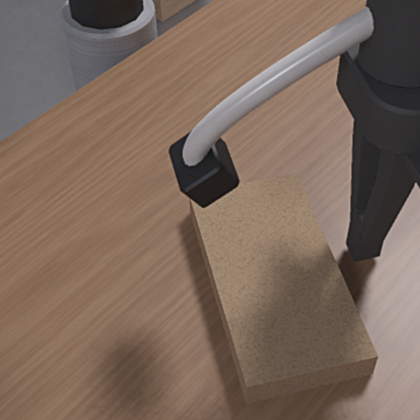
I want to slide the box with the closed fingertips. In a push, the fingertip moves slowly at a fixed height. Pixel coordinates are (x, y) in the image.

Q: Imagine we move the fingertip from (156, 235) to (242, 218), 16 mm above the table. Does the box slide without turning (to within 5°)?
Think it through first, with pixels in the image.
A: In the image, it goes mostly right.
The center of mass is at (274, 276). Projected to the push's height, it's at (274, 271).
The push's line passes above the center of mass.
Pushing right, above the center of mass, turns it clockwise.
Answer: No.
